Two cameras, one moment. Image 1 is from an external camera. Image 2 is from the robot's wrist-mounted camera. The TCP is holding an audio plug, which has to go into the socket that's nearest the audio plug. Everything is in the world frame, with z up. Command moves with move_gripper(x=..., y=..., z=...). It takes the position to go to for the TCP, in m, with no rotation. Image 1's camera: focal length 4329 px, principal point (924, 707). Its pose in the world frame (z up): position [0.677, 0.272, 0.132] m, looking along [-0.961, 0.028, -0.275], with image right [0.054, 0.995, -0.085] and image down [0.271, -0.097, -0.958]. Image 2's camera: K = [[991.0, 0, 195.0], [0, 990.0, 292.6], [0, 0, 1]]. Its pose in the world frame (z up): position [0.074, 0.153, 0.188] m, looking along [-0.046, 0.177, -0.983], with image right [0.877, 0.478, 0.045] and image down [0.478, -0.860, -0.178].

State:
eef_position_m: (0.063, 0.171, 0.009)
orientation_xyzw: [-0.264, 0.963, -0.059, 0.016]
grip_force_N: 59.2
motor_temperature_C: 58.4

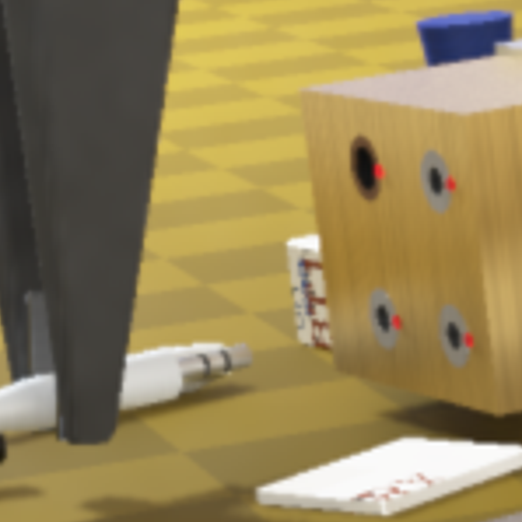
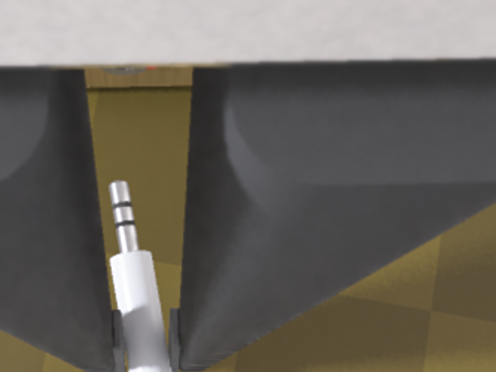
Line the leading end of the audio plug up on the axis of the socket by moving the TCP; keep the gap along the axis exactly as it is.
move_gripper(x=0.065, y=0.172, z=0.011)

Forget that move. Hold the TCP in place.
move_gripper(x=0.063, y=0.171, z=0.009)
